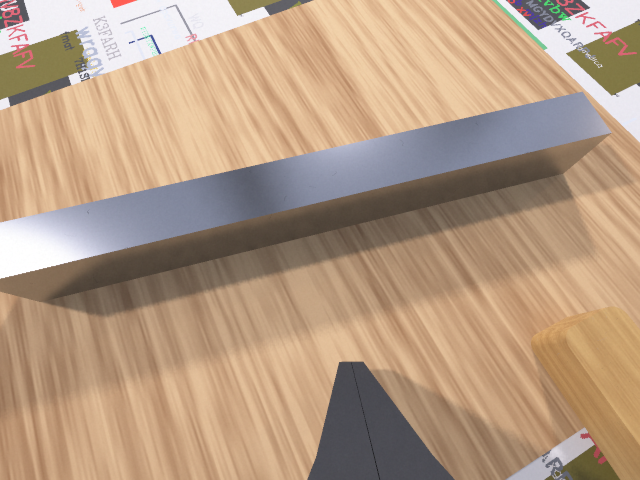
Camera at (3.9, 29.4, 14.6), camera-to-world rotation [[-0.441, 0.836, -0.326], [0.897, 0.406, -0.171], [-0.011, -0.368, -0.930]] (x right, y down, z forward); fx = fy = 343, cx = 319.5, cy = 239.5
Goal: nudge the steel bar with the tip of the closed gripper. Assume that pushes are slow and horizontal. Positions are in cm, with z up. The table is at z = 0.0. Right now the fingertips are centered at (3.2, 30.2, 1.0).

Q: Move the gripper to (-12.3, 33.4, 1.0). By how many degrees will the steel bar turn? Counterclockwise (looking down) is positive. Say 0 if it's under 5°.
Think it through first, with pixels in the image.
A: The push goes from (350, 366) to (536, 100).
In the image, it goes mostly up.
The center of mass is at (311, 196). Projected to the push's height, it's at (312, 202).
The push's line passes right of the center of mass.
Pushing up, right of the center of mass, turns it counterclockwise.
Answer: 13
